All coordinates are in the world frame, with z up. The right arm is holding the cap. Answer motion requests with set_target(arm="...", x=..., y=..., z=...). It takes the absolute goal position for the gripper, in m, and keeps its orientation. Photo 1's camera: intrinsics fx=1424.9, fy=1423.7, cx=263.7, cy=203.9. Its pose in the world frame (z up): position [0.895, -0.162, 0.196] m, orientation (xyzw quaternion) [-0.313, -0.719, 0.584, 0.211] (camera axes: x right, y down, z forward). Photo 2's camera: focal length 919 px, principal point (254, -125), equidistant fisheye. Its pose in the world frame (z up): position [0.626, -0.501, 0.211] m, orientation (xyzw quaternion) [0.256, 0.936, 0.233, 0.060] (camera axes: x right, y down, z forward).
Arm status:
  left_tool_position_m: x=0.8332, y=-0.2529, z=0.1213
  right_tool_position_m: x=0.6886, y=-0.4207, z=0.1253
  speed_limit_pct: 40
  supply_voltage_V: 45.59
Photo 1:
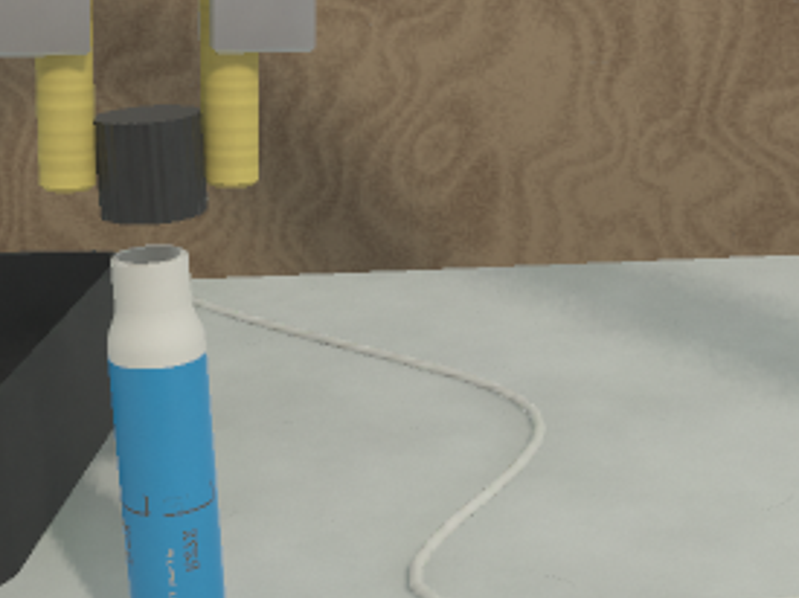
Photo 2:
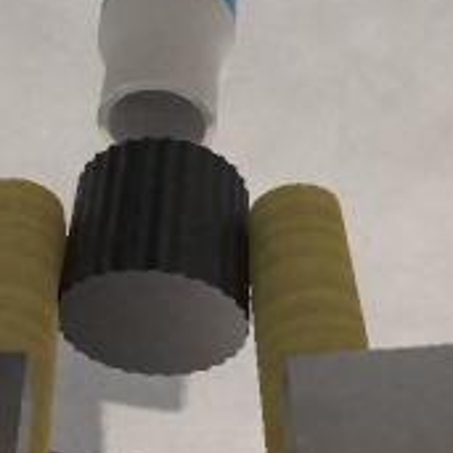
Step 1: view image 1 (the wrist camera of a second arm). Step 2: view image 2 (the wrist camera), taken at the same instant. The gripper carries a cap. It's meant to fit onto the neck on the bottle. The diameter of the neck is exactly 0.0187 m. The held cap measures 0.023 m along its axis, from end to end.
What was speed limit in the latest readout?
40%
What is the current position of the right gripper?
x=0.6886, y=-0.4207, z=0.1253
